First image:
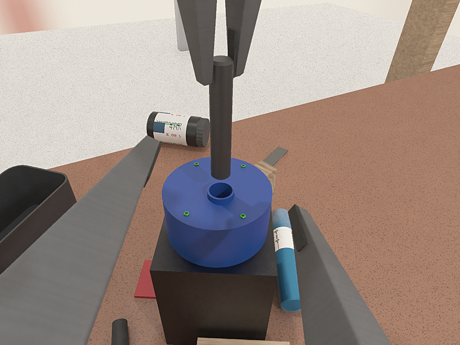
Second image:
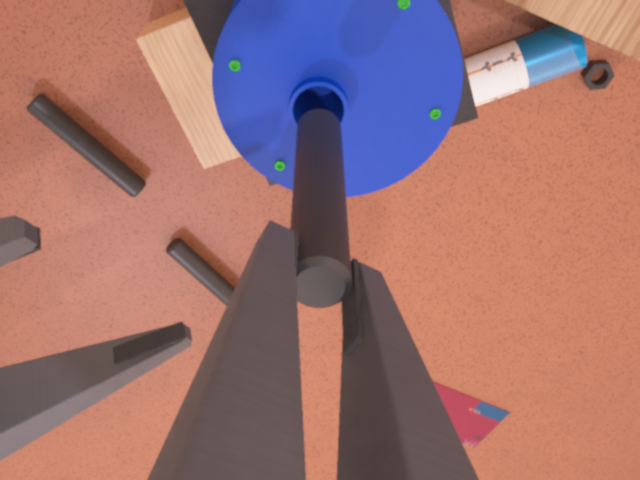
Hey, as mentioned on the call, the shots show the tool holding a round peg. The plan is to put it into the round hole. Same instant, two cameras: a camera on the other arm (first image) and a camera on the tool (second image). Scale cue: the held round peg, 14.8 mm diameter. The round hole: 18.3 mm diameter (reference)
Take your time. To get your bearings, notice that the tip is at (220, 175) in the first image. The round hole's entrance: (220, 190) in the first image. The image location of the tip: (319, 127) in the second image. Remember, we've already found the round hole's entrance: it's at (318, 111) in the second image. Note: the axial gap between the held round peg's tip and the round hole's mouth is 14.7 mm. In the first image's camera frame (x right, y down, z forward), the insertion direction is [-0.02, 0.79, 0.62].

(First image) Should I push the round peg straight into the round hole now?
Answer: Yes. It's lined up and straight, so push it straight in.
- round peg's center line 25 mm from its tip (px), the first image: (220, 147)
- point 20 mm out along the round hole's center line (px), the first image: (220, 169)
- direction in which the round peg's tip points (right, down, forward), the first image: [-0.02, 0.78, 0.62]
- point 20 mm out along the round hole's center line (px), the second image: (318, 134)
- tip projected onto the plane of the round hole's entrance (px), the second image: (319, 110)
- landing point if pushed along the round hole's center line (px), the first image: (220, 189)
